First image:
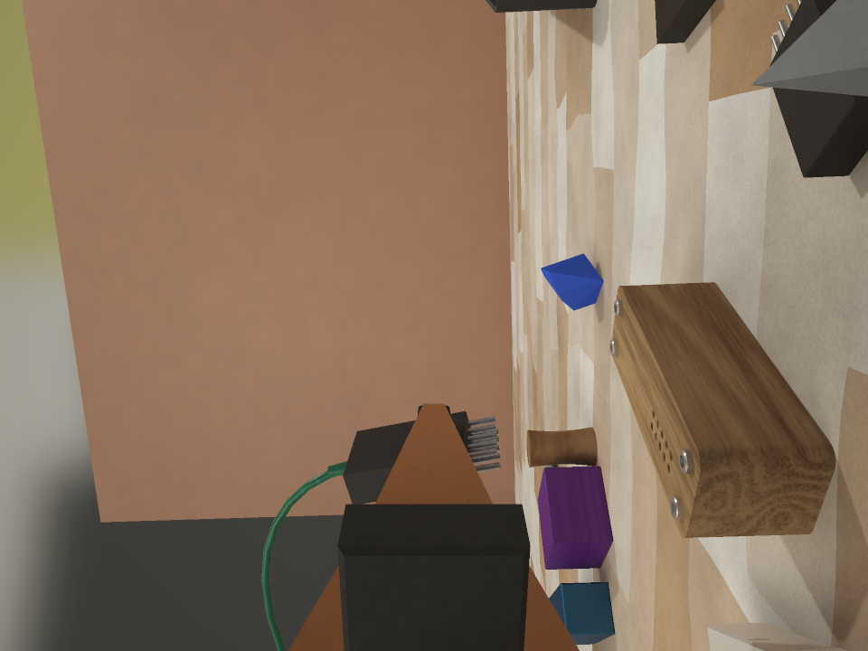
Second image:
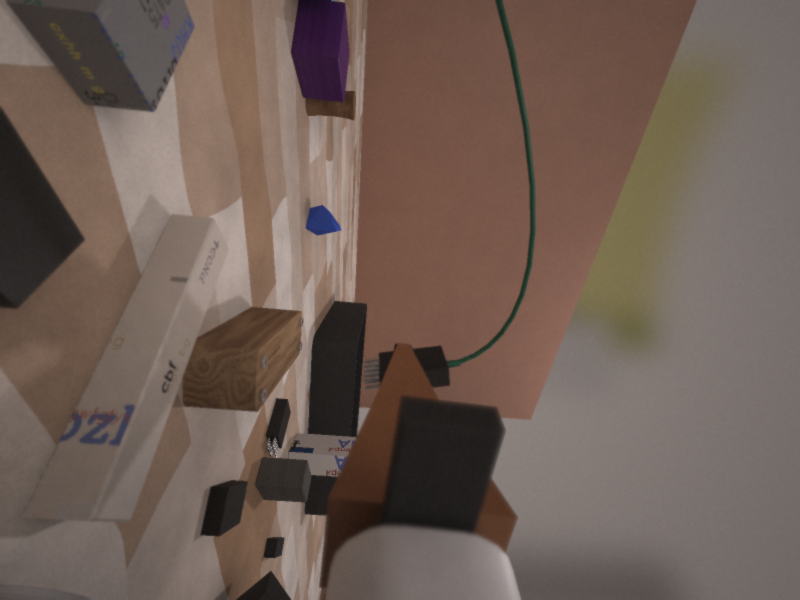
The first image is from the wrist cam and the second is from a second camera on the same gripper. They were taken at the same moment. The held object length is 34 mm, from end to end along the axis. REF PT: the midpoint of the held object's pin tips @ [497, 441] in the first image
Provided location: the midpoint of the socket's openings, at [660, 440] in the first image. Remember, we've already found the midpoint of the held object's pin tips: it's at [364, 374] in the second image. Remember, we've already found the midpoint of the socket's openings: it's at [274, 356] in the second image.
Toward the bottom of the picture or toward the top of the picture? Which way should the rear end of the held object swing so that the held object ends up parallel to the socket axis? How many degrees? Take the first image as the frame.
up, 8 degrees
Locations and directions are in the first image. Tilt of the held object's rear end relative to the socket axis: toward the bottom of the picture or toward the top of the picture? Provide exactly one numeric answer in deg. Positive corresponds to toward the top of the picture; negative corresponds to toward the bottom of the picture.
-8
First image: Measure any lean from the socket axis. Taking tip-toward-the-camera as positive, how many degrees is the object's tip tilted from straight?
8 degrees
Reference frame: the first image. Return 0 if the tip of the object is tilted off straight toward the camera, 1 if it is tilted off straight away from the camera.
0
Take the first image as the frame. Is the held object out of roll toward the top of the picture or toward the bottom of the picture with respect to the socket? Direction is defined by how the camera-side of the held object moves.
up
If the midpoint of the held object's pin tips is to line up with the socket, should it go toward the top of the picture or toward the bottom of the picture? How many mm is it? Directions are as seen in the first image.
down, 1 mm
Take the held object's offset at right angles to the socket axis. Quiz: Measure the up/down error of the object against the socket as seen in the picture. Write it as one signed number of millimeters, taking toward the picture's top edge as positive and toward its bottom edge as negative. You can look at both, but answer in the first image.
+1 mm
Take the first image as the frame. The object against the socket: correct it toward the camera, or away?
away
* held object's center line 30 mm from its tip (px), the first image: [369, 464]
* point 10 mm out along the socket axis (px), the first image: [616, 441]
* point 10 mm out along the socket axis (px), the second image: [299, 358]
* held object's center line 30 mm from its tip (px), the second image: [437, 365]
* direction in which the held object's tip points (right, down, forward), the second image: [-0.99, 0.11, -0.02]
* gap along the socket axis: 37 mm
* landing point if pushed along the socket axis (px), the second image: [272, 366]
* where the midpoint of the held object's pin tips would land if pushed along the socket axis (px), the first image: [665, 435]
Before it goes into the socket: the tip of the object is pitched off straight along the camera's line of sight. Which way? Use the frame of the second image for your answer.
Away from the lens
